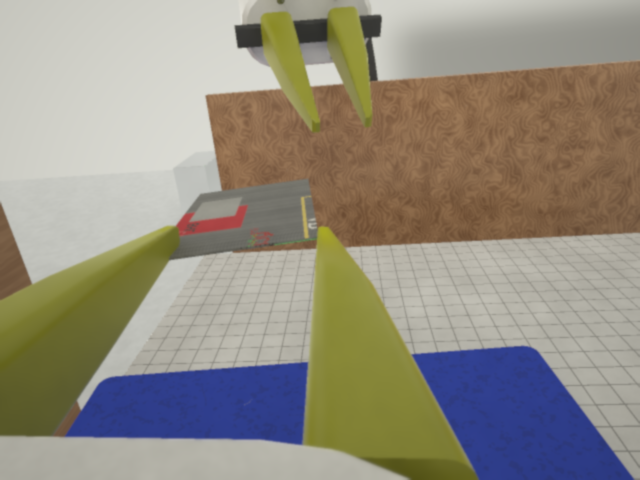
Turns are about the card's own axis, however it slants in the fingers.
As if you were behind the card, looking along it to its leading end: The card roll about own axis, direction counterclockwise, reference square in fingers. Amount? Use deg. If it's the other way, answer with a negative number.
8
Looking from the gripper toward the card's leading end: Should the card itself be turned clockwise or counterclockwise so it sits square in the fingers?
Clockwise
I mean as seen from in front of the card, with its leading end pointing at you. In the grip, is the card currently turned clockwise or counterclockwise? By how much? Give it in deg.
8 degrees clockwise
